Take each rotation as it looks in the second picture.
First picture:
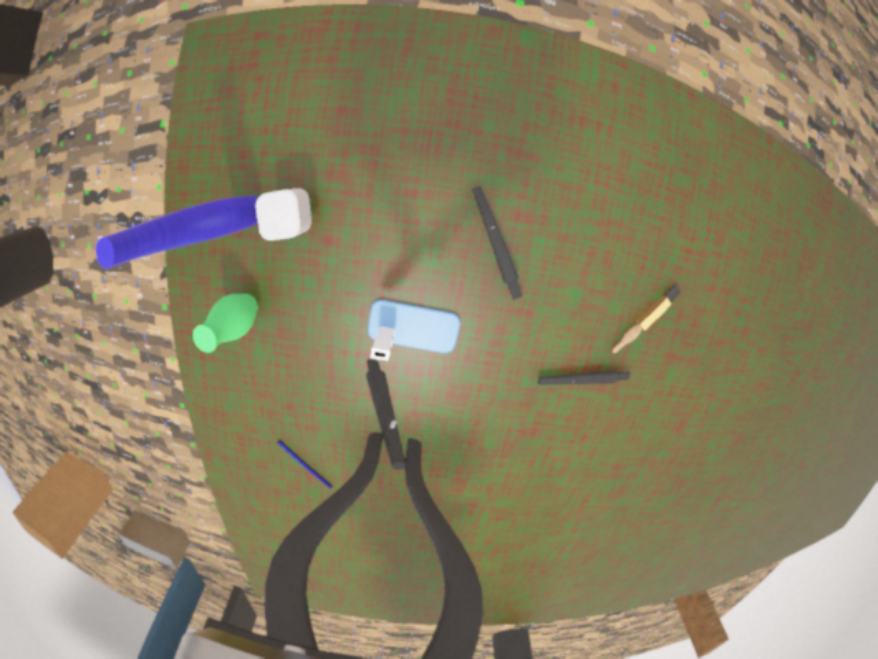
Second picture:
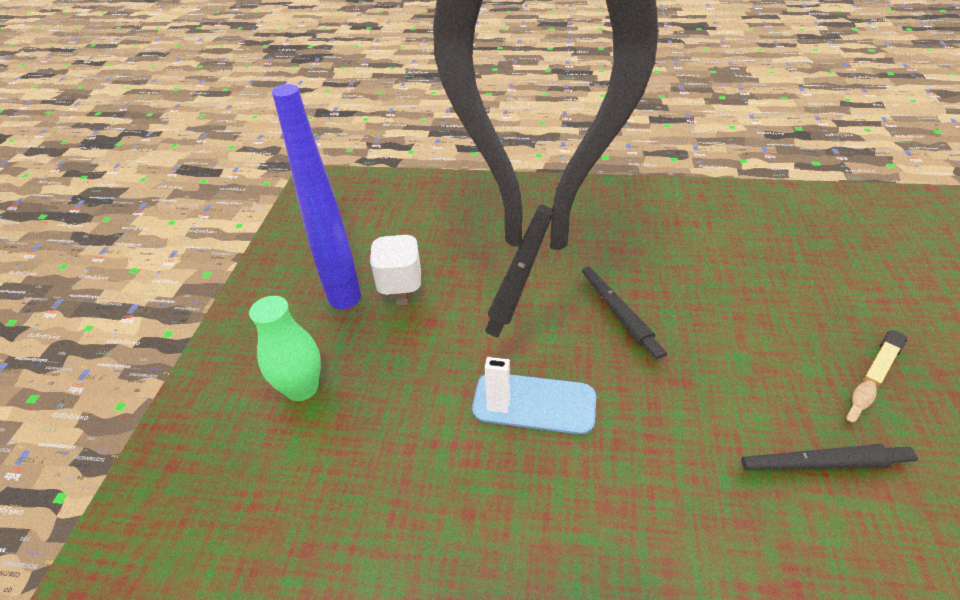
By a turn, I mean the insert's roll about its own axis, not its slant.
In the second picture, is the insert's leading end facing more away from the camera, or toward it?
Away

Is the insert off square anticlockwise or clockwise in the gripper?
Clockwise
